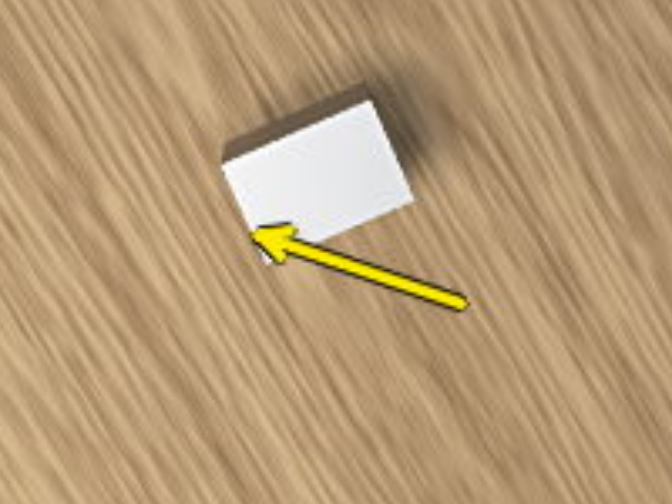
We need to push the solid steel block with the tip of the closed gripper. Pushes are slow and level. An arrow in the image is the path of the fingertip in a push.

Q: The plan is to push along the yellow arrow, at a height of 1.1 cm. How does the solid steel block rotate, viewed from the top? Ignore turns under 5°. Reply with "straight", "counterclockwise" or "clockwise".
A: clockwise
